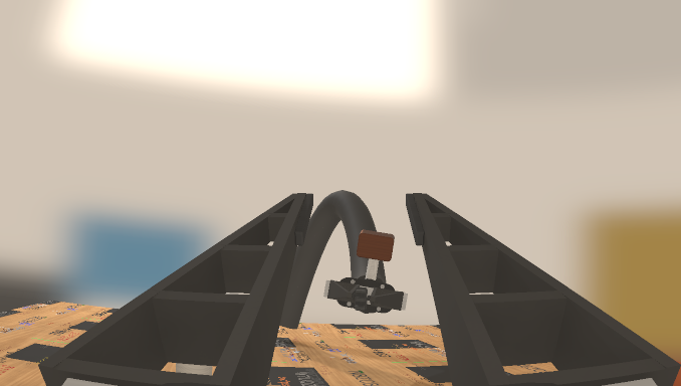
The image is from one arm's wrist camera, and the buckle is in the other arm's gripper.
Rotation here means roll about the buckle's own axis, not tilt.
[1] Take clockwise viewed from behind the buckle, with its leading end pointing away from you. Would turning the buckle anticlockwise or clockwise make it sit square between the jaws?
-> Anticlockwise
